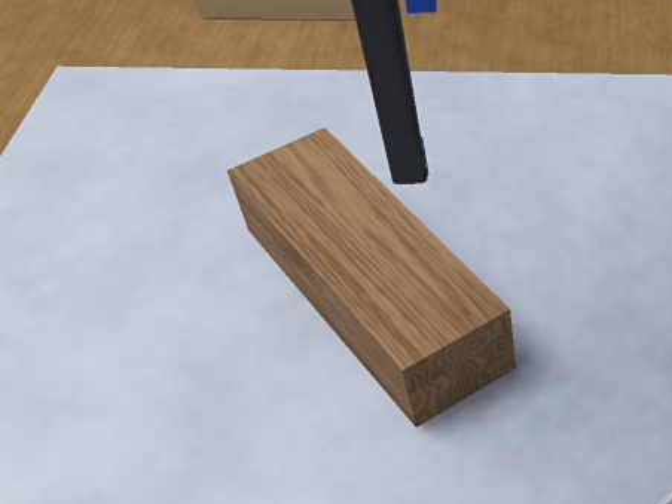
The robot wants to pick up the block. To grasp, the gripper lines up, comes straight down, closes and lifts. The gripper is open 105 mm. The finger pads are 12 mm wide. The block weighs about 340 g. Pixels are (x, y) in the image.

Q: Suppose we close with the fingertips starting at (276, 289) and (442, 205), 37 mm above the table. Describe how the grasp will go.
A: It's held firmly, and lifts cleanly.
